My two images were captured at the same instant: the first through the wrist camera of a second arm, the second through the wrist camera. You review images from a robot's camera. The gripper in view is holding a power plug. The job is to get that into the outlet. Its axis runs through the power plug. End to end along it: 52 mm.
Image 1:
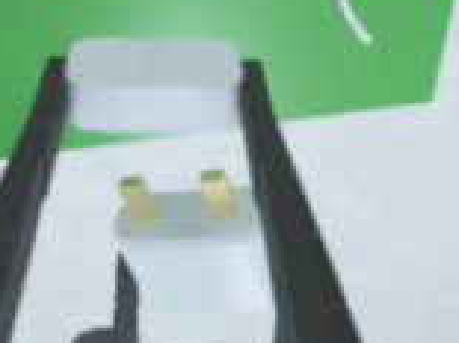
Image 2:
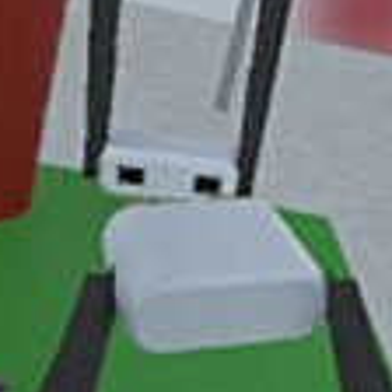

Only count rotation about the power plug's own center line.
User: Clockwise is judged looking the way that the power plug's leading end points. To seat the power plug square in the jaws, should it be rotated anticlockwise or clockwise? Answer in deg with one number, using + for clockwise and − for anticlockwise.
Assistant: -3
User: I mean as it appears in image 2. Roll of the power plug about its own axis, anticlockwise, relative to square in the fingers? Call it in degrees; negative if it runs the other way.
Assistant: -3
